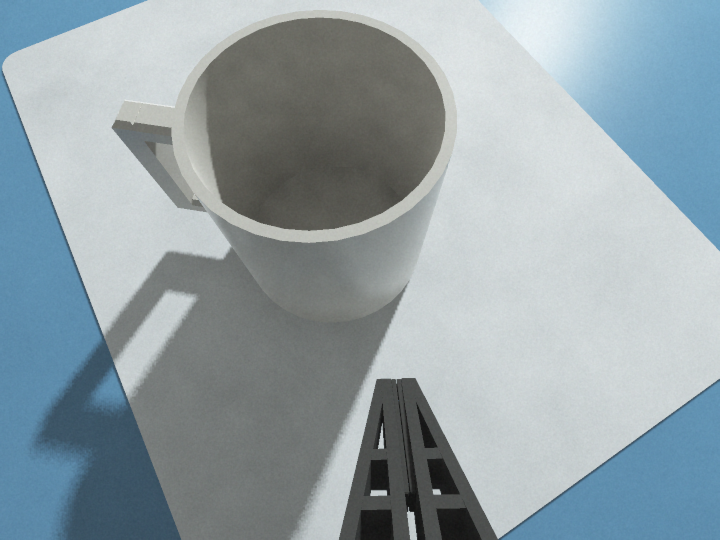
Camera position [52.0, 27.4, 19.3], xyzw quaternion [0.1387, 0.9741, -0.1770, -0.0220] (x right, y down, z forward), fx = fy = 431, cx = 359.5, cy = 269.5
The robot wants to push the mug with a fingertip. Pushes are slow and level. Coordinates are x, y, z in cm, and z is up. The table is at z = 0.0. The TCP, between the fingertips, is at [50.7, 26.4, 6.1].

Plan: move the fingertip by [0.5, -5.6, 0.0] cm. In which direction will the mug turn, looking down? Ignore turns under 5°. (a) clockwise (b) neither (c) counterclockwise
b
